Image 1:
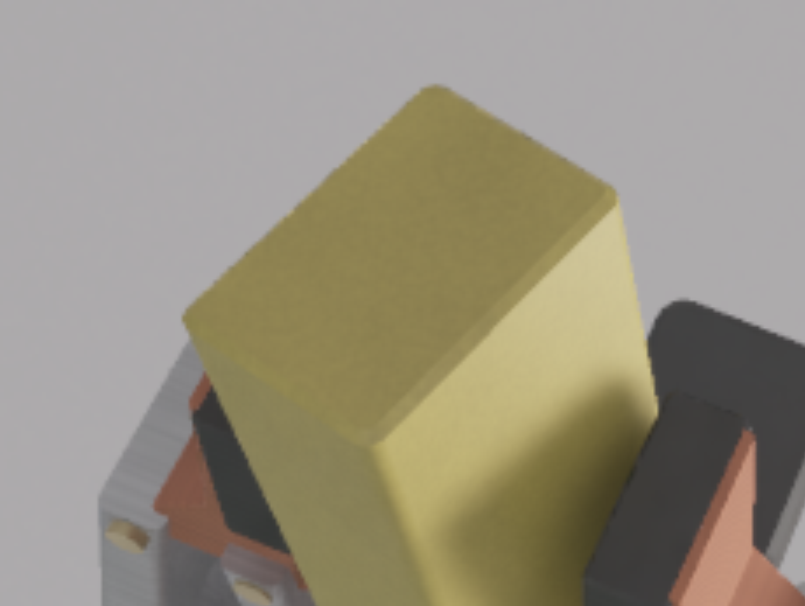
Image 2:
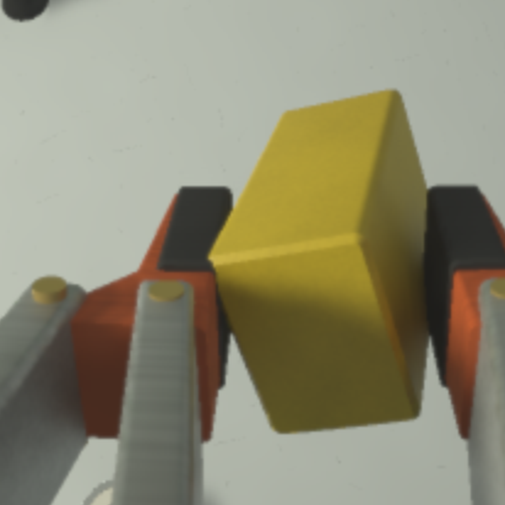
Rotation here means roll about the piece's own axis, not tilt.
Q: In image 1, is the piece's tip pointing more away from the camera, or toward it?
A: toward
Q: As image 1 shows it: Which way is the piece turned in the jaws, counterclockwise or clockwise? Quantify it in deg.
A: clockwise, 17°
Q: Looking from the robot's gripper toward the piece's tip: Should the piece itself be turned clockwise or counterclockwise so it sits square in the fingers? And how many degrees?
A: clockwise, 17°
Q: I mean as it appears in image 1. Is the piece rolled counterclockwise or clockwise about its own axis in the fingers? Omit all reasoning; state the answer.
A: clockwise
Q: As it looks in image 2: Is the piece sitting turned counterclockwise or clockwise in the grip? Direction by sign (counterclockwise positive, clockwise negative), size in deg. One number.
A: 17
